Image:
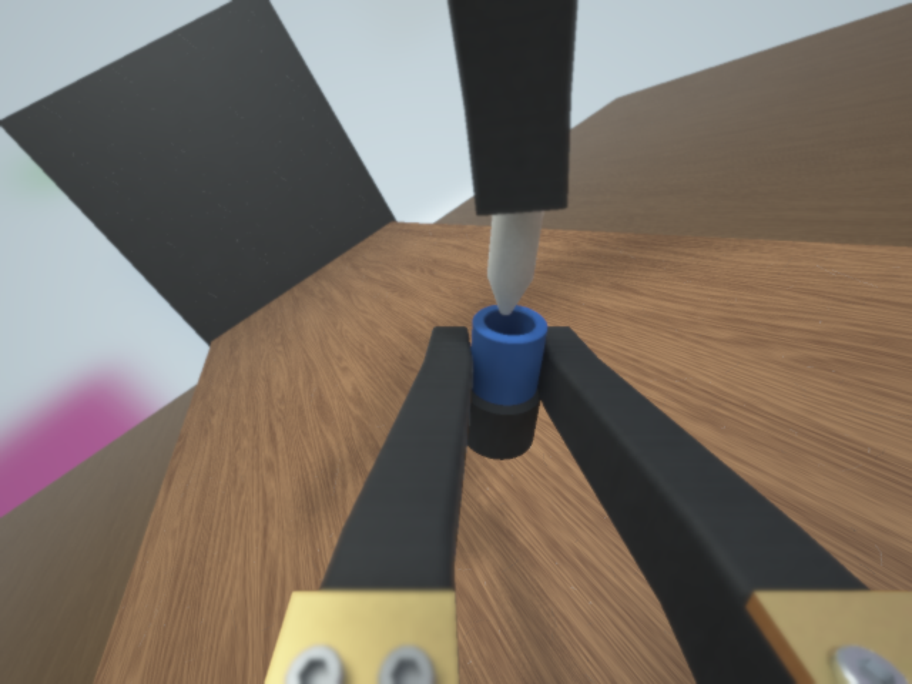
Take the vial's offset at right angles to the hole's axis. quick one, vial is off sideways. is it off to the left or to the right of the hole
to the left
